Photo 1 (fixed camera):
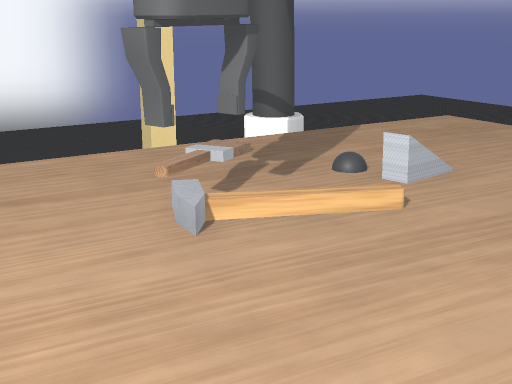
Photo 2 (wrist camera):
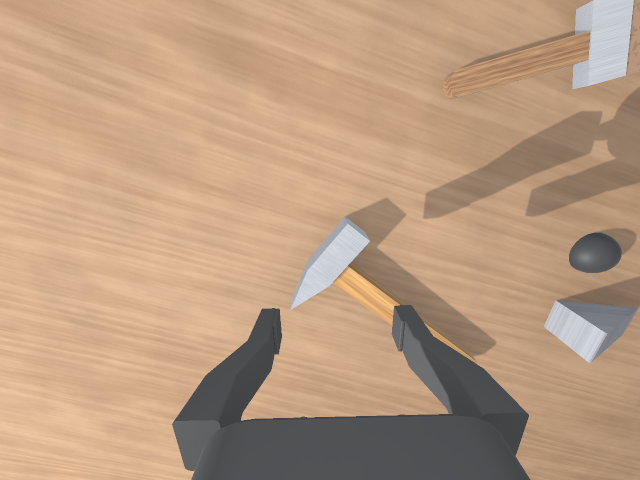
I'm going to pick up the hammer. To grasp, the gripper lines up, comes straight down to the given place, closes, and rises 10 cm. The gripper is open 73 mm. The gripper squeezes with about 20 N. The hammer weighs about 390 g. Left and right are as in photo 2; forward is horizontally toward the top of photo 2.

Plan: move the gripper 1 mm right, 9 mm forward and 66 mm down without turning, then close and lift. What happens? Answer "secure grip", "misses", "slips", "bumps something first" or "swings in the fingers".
secure grip
